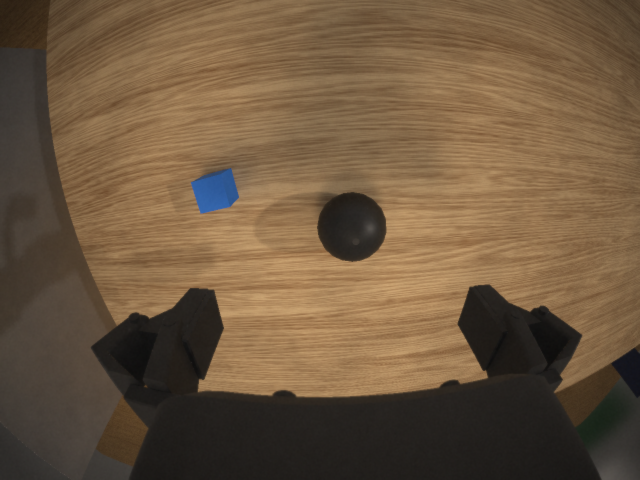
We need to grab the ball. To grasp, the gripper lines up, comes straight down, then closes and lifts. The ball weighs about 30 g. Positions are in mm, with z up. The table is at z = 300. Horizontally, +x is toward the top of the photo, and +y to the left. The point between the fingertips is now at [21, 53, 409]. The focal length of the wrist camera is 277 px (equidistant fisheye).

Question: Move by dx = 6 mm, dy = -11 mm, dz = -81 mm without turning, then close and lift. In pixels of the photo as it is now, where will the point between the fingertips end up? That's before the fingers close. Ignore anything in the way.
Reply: [352, 222]

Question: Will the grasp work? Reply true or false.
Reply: true
